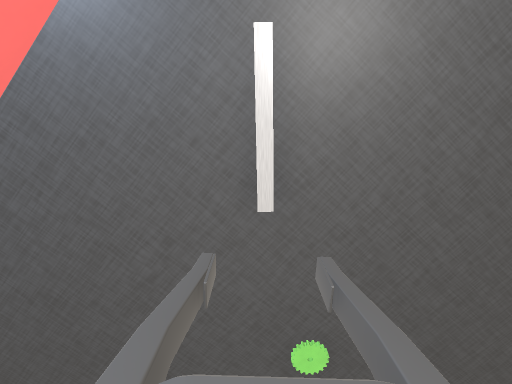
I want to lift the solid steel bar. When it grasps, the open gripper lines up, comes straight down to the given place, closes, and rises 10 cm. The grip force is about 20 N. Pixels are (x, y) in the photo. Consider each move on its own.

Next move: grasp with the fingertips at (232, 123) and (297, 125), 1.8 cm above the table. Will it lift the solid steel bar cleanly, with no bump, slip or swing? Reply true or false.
true

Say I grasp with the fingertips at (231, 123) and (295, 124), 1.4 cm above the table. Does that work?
Yes

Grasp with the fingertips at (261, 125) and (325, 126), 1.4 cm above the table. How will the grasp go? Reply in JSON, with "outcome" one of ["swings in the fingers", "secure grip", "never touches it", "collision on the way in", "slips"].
{"outcome": "collision on the way in"}

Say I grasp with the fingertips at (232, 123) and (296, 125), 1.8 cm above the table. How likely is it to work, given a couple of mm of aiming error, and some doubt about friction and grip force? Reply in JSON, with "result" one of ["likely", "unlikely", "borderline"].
{"result": "likely"}

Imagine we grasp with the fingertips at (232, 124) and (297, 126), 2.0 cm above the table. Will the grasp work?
Yes.

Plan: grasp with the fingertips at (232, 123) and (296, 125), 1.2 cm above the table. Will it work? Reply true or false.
true

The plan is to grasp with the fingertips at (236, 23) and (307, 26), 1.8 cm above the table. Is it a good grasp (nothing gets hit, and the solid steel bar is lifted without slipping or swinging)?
No.

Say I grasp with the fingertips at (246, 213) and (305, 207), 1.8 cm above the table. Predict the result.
It swings in the fingers, since they grip too far from its center of mass.

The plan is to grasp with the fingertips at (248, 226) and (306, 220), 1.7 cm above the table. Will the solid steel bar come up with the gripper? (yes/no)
no

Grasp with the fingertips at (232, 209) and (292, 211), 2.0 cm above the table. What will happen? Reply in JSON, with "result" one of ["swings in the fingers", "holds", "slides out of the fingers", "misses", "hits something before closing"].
{"result": "swings in the fingers"}
